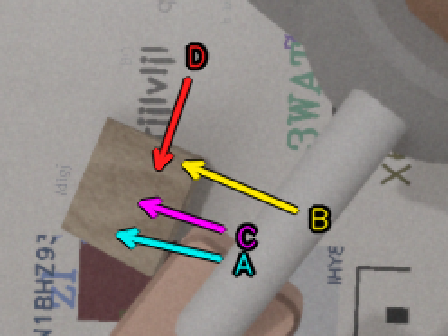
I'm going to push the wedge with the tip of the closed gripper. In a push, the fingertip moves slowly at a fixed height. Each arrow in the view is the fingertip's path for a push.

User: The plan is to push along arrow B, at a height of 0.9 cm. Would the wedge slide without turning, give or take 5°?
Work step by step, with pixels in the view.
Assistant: The push goes from (295, 210) to (185, 164).
In the view, it goes mostly left.
The center of mass is at (144, 200).
The push's line passes above the center of mass.
Pushing left, above the center of mass, turns it counterclockwise.
Answer: No
